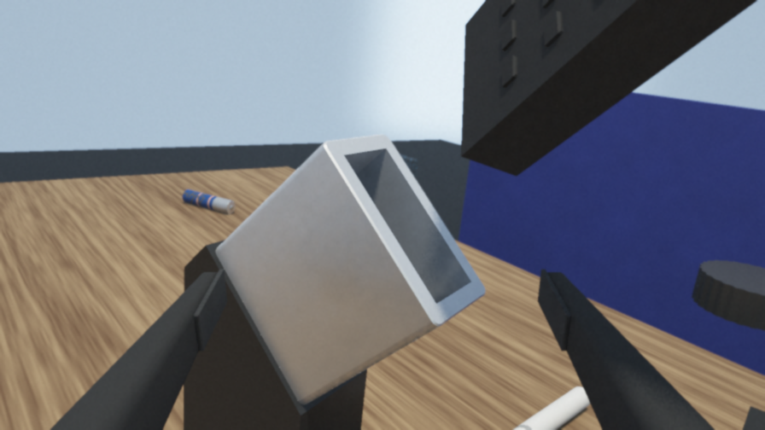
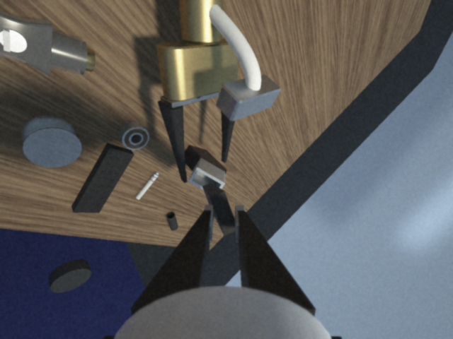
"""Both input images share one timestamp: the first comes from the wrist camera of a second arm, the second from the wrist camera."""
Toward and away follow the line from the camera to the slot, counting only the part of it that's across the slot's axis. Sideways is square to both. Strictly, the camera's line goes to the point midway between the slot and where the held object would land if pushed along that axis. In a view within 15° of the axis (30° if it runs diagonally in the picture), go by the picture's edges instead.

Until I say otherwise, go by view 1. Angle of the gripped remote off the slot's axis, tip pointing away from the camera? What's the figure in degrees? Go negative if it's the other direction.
20.9

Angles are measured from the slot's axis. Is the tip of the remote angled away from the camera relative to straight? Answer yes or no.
yes

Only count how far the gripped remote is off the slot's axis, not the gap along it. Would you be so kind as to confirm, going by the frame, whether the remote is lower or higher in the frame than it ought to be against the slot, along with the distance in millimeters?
Higher, 10.6 mm

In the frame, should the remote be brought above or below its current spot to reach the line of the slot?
Below

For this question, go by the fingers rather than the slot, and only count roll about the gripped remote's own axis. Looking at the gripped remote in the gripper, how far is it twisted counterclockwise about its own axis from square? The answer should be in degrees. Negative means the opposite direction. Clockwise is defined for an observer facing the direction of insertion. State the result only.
20.8

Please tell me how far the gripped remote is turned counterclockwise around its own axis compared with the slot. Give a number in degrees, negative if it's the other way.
-39.5

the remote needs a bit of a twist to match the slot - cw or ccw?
ccw
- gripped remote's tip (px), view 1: (488, 97)
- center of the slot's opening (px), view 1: (409, 220)
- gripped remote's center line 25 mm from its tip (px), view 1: (566, 21)
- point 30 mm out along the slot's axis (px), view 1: (503, 148)
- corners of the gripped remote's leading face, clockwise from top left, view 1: (464, 25), (513, 47), (515, 177), (459, 157)
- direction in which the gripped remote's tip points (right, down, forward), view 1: [-0.42, 0.39, 0.82]
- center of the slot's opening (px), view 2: (206, 182)
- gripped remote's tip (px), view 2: (211, 196)
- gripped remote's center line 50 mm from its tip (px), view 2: (215, 202)
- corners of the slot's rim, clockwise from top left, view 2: (198, 171), (221, 184), (215, 193), (192, 180)
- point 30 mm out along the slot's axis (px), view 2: (205, 190)
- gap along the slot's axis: 32.9 mm
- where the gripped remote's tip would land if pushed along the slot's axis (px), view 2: (212, 187)
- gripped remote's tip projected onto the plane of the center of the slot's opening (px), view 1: (389, 180)

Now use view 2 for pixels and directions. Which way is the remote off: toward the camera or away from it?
Away from the camera, 5.7 mm.

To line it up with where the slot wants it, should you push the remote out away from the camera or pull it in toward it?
Pull in
